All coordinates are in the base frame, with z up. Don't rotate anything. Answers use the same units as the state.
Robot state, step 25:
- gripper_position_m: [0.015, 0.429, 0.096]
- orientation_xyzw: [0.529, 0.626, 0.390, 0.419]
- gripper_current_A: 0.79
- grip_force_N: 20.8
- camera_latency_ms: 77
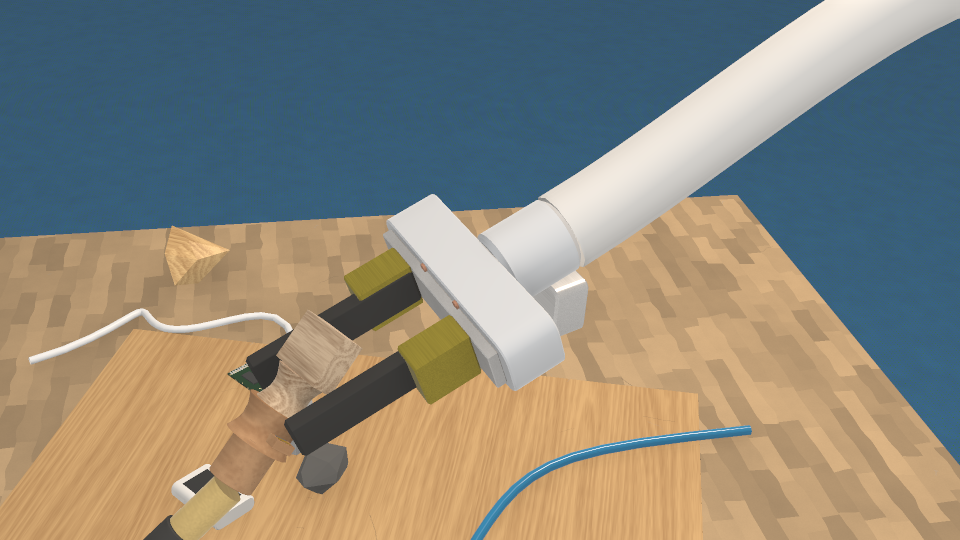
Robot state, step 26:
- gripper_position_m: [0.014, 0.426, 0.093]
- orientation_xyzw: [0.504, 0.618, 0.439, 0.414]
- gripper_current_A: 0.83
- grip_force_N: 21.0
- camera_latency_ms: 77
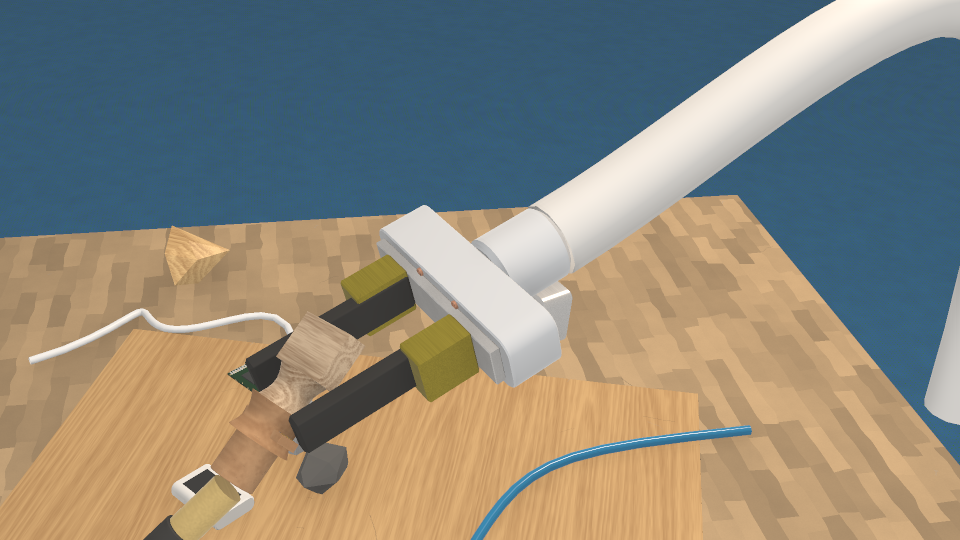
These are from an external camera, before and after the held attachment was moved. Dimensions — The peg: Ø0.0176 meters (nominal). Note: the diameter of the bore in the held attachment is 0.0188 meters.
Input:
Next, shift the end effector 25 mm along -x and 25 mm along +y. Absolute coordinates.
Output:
[-0.011, 0.451, 0.093]
